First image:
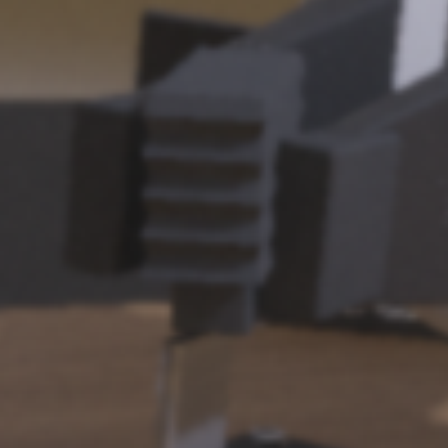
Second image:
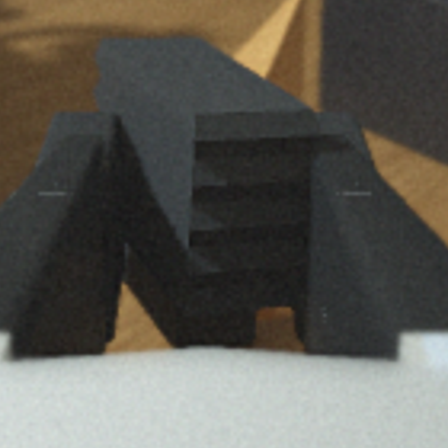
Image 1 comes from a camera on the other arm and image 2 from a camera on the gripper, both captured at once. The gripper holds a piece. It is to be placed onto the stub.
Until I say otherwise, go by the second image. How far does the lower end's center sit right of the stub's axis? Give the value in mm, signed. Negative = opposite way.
-2.4
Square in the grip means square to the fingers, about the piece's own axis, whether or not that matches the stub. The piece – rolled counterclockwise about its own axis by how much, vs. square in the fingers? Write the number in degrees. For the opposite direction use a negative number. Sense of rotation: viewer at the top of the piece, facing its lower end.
20
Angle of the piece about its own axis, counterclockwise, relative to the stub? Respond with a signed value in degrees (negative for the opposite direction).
20
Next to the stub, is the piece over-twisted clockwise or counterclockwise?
counterclockwise
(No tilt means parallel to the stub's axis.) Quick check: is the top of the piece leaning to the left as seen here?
No.
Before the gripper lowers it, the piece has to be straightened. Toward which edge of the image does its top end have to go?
Left
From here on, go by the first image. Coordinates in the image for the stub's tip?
(199, 331)
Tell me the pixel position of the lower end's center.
(223, 311)
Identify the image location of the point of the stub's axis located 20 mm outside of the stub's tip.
(215, 169)
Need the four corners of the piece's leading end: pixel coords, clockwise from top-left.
(199, 287), (273, 291), (249, 337), (169, 332)
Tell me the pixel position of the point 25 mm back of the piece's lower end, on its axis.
(228, 105)
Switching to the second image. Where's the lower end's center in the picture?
(184, 312)
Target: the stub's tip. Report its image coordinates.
(205, 330)
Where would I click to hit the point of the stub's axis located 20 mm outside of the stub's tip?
(205, 172)
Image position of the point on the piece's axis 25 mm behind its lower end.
(196, 106)
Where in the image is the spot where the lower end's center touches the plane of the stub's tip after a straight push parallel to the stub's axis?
(184, 334)
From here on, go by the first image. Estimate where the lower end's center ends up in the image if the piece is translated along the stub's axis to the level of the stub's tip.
(220, 334)
